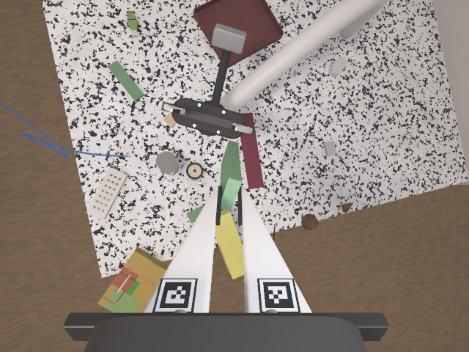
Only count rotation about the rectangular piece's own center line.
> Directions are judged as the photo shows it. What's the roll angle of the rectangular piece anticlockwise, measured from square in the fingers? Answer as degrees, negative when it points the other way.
-18.3
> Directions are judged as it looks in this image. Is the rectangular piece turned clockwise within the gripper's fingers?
Yes
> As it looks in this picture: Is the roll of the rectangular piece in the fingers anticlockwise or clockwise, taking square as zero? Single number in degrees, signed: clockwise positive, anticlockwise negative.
18.3
